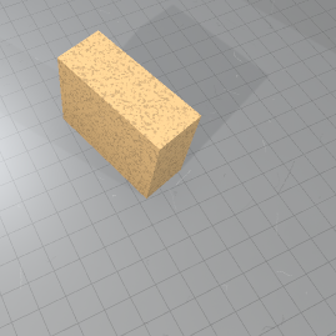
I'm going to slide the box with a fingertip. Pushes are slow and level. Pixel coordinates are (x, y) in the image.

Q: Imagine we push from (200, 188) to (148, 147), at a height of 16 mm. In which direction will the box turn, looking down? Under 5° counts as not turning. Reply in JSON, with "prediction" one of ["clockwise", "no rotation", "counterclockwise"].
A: {"prediction": "no rotation"}
